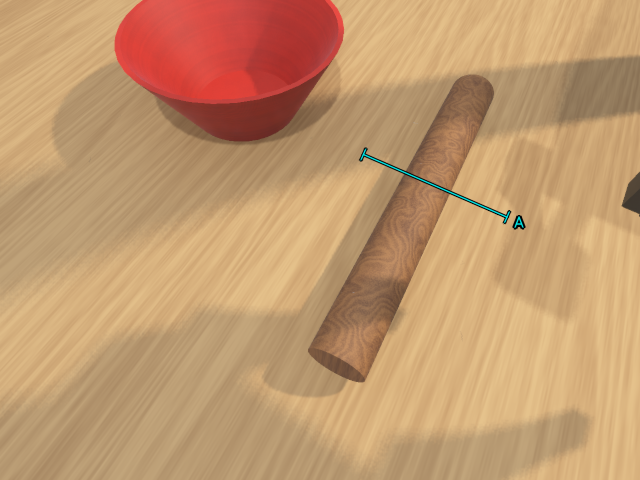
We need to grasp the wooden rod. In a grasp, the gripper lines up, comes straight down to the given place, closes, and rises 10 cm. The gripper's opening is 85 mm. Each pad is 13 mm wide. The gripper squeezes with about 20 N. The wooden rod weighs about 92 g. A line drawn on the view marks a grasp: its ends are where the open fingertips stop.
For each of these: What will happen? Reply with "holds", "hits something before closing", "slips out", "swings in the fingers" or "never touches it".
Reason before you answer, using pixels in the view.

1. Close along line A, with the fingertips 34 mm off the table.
Open fingertips: (363, 154) and (506, 217)
Way in: clear.
Between the pads: nothing. They close 4 mm short of it.
Answer: never touches it
